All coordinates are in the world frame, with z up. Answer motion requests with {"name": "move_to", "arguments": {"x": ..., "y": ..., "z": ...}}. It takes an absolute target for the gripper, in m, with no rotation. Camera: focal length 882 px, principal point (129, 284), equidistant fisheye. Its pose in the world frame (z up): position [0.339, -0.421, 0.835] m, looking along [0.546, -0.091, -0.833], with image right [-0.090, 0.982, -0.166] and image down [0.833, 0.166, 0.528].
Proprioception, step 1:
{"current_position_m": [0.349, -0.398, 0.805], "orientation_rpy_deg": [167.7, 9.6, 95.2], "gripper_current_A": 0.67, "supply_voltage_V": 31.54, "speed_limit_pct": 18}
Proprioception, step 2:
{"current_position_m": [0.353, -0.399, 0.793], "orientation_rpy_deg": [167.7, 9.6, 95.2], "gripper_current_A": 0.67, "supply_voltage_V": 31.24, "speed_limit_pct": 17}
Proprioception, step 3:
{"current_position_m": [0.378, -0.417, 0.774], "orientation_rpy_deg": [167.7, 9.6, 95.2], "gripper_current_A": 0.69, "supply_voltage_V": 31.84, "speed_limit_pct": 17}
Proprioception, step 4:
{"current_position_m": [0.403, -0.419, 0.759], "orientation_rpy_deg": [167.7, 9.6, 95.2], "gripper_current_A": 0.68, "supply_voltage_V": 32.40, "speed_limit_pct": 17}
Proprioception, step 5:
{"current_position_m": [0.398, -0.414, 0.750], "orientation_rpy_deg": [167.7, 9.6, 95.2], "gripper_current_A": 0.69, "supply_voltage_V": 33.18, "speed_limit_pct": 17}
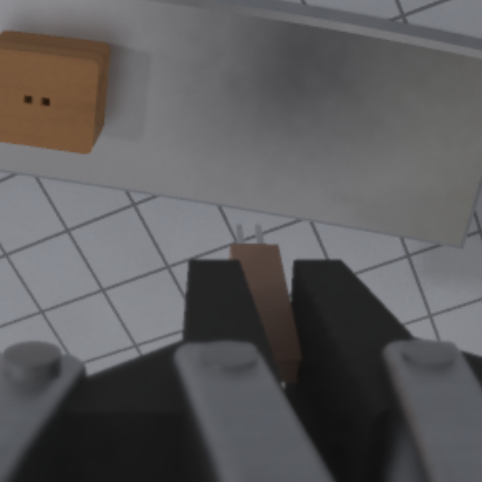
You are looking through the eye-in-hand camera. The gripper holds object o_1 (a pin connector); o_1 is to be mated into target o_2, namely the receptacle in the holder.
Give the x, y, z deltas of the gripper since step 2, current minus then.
[0.045, -0.015, -0.043]

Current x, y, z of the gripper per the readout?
[0.398, -0.414, 0.750]

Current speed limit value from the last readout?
17%

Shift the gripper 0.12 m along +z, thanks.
{"name": "move_to", "arguments": {"x": 0.398, "y": -0.414, "z": 0.870}}

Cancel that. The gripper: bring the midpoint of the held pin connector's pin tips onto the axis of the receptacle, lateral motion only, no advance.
{"name": "move_to", "arguments": {"x": 0.388, "y": -0.445, "z": 0.750}}
